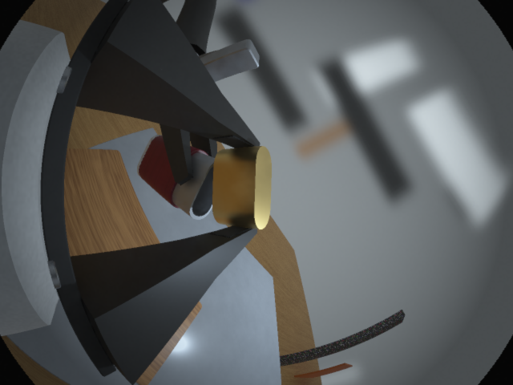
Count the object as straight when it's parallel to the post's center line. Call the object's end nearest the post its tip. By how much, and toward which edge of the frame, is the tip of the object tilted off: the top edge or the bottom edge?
21° toward the bottom edge

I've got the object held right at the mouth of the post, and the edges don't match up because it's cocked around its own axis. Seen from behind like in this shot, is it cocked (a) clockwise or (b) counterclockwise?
b

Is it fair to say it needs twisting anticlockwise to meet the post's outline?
No

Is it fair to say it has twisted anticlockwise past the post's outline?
Yes

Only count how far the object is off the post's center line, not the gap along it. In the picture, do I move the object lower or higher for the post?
Move it lower in the picture.
